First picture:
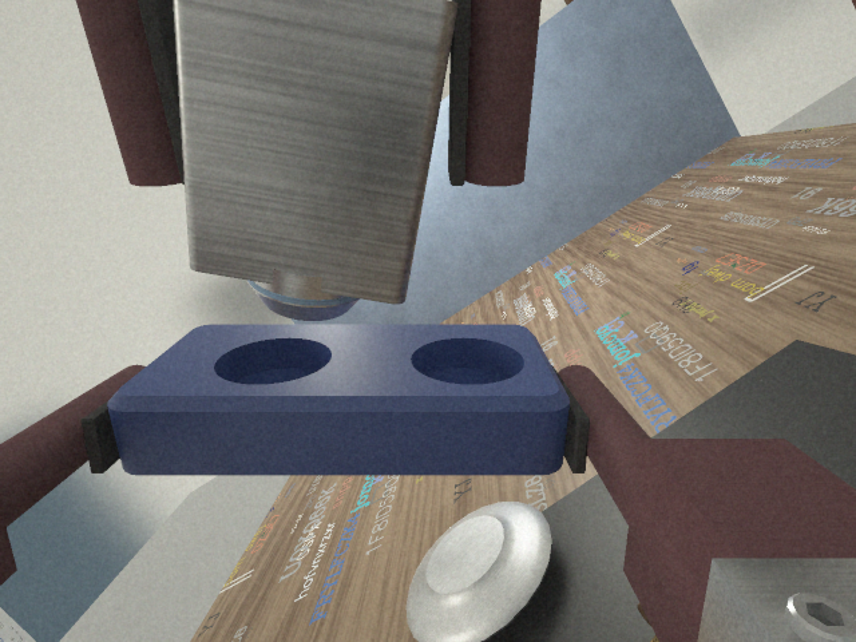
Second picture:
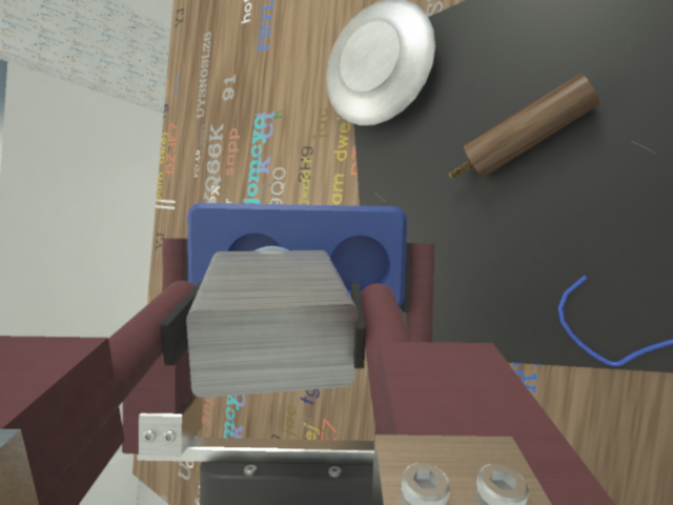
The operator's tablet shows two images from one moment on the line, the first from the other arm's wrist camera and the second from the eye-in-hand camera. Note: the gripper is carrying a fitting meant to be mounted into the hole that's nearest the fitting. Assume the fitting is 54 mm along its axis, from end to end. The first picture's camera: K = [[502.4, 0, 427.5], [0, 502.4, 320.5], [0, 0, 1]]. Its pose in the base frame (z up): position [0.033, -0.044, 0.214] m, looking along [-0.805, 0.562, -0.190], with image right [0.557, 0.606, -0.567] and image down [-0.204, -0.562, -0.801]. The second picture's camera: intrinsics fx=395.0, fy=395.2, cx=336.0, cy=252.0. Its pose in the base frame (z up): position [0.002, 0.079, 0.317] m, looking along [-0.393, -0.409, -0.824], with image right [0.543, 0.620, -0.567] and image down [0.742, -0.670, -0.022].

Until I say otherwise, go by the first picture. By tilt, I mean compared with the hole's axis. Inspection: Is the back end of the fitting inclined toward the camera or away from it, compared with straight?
The back end is inclined 13° toward the camera.
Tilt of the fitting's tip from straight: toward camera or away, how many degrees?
Away, 13°
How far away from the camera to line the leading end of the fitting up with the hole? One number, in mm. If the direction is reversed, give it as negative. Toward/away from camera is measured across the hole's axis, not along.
4.4
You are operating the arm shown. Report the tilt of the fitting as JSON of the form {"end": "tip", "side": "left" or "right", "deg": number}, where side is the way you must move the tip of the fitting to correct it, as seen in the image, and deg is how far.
{"end": "tip", "side": "right", "deg": 7}
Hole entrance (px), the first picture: (274, 358)
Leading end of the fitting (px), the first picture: (308, 298)
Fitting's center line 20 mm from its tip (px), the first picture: (314, 202)
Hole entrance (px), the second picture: (255, 263)
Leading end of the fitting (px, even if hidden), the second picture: (271, 274)
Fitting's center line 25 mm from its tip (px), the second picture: (273, 301)
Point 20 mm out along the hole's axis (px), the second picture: (243, 270)
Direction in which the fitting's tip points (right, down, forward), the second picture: [-0.17, -0.27, 0.95]
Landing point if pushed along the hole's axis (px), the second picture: (277, 268)
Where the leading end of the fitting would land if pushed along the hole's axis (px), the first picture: (313, 362)
